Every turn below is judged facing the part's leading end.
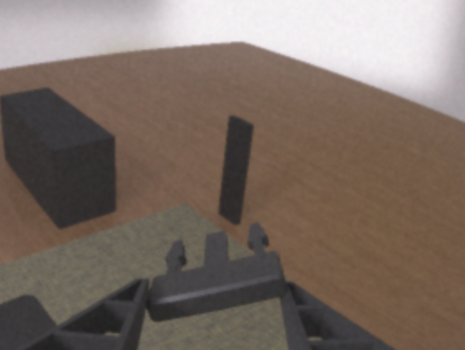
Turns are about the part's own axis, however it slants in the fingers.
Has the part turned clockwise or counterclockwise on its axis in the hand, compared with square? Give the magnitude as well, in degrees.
15° clockwise
